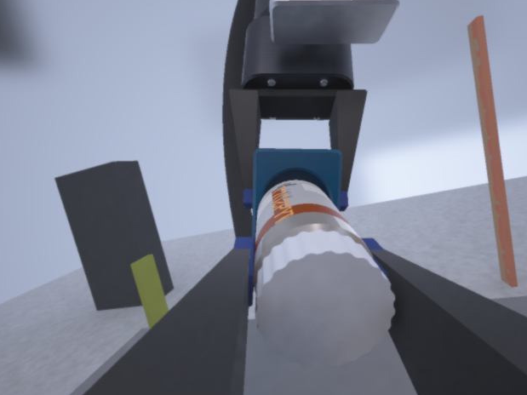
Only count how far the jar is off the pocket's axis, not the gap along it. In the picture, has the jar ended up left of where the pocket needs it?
Yes

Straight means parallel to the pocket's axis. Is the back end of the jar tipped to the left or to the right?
right

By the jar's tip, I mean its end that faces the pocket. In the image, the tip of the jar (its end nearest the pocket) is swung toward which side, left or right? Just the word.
left

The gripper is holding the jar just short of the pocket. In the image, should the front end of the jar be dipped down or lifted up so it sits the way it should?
down

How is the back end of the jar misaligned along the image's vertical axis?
Tilted down

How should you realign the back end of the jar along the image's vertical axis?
Tilt it up

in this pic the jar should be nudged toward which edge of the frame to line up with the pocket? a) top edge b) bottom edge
a
